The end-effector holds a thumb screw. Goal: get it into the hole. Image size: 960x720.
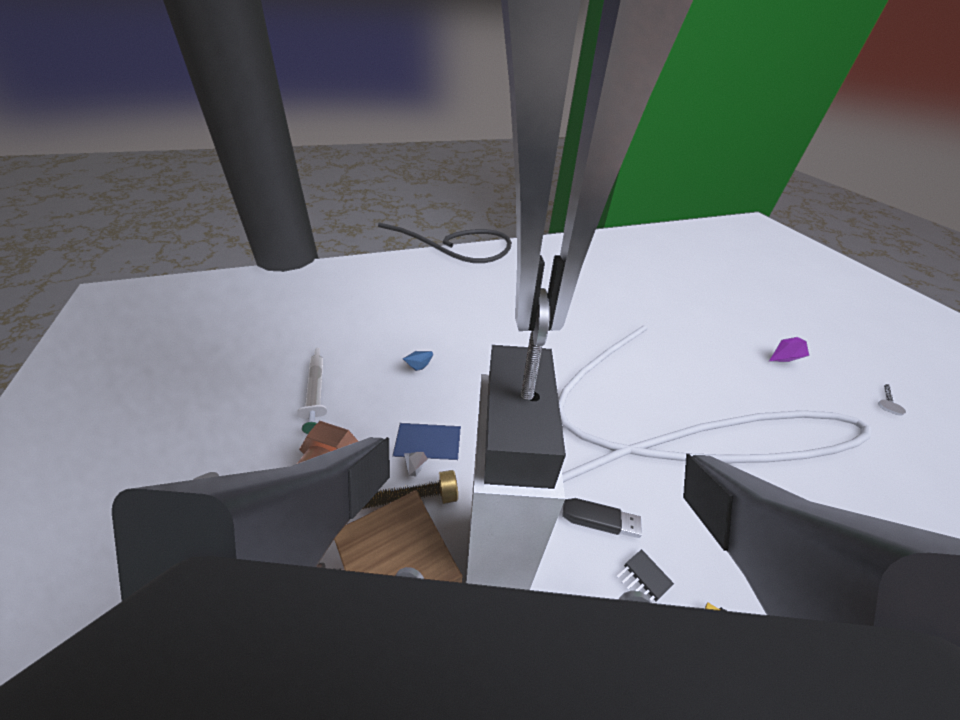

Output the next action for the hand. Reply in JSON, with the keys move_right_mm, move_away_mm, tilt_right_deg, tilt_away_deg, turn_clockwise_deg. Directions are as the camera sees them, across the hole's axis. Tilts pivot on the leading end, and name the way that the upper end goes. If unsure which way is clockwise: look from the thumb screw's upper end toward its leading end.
{"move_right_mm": 2.0, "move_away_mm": 1.4, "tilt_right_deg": 1, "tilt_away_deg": -1, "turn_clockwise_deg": 0}
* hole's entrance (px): [533, 396]
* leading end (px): [526, 395]
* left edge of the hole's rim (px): [526, 395]
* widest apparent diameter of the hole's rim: 14 px
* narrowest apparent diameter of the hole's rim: 10 px
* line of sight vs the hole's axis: 44°
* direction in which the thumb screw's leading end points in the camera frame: [-0.04, 0.76, 0.65]
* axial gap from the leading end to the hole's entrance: 1.2 mm
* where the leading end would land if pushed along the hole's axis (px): [526, 398]
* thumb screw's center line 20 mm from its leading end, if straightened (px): [536, 347]
